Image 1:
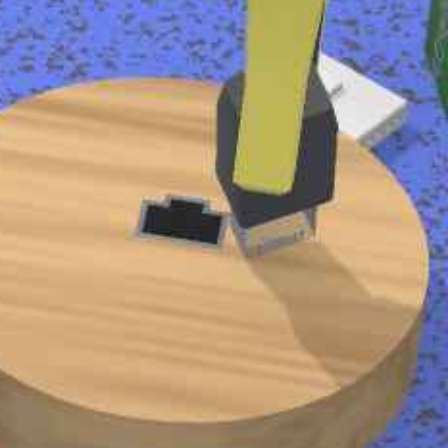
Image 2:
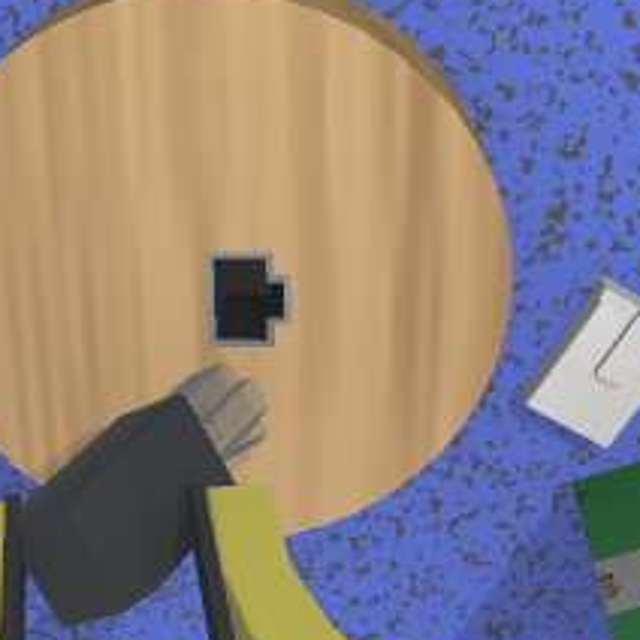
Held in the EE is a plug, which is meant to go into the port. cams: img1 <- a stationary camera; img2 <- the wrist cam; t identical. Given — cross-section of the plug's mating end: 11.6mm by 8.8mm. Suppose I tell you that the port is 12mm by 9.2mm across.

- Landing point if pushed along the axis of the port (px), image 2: (231, 393)
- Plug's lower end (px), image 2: (229, 403)
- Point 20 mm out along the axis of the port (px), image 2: (229, 368)
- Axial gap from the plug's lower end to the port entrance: 2.9 mm
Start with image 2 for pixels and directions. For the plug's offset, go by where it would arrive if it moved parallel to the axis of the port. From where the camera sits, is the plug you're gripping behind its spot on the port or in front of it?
Behind
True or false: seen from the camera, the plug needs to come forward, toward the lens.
True
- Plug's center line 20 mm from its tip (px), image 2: (161, 473)
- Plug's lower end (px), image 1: (272, 231)
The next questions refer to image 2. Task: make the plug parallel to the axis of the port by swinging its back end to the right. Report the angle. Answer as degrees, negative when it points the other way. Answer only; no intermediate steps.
20
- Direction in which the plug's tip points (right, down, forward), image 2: [0.44, -0.25, 0.86]
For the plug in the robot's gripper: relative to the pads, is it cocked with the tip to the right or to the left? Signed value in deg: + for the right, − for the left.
32
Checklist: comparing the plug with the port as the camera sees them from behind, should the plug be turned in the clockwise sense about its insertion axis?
Yes
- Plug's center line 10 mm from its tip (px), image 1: (273, 201)
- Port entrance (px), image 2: (240, 299)
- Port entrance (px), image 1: (182, 224)
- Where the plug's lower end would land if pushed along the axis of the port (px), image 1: (270, 245)
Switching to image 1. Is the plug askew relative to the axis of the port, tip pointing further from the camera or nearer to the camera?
Further
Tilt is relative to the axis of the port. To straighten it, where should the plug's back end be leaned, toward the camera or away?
It should be leaned away from the camera.
